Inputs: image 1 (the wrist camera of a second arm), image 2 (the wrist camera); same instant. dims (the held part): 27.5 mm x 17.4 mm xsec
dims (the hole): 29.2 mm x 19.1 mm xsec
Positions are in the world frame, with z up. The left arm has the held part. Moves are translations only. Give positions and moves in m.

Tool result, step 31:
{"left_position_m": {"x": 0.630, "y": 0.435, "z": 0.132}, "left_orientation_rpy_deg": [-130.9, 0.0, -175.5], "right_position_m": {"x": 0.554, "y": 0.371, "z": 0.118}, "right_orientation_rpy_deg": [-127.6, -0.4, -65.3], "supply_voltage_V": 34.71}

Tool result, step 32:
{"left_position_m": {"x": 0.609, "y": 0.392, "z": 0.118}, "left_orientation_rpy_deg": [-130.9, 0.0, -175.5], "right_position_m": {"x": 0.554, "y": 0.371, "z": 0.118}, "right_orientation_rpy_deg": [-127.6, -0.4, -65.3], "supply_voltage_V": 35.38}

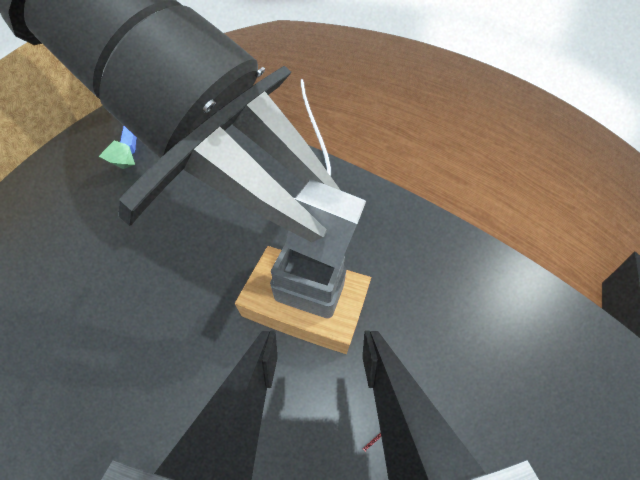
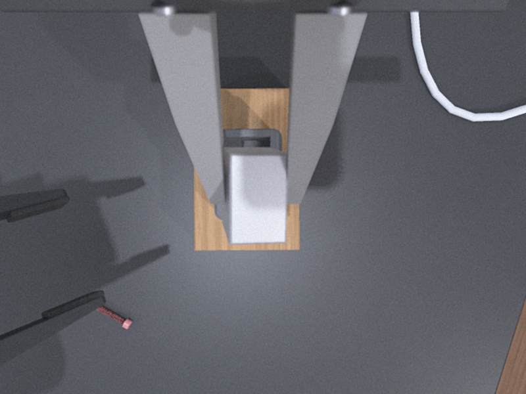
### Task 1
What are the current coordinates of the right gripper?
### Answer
{"x": 0.554, "y": 0.371, "z": 0.118}
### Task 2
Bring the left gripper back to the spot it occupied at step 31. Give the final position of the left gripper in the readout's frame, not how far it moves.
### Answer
{"x": 0.630, "y": 0.435, "z": 0.132}
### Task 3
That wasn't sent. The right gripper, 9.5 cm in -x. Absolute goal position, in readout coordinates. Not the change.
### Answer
{"x": 0.459, "y": 0.371, "z": 0.118}
